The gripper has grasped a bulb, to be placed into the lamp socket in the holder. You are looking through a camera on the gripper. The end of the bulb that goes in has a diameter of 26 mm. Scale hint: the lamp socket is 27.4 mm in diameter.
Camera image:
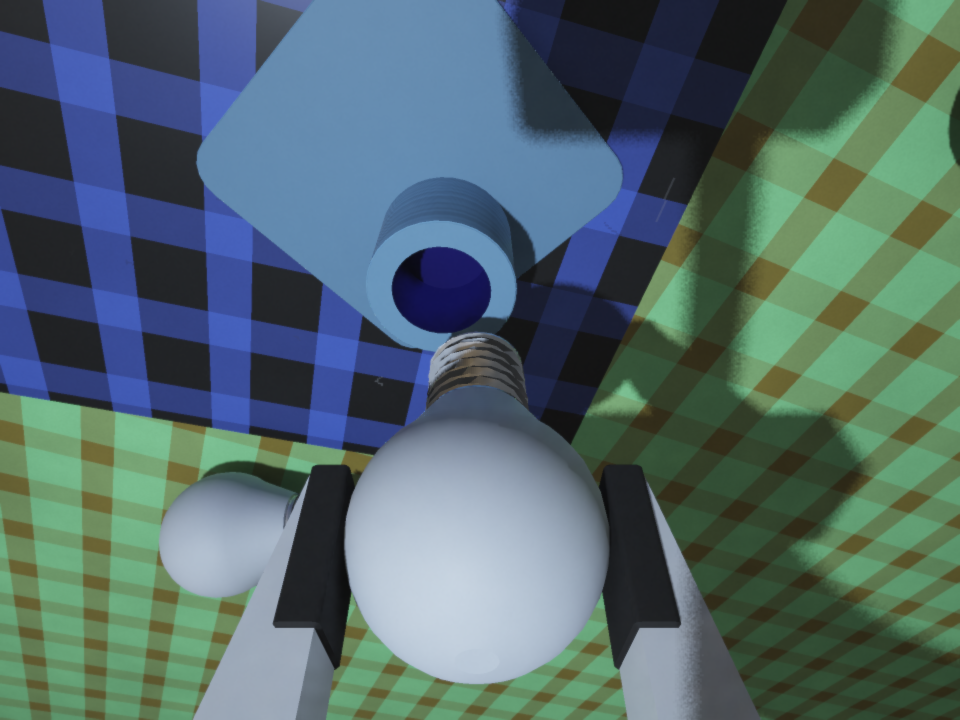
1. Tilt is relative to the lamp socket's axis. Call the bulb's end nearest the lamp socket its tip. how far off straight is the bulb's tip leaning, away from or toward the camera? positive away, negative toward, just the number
+4°
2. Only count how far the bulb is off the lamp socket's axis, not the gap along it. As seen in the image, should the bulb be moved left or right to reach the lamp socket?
Left
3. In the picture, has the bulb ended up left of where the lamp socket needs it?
No
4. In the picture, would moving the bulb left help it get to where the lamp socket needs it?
Yes
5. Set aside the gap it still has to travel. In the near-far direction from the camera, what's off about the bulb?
It's too far from the camera.
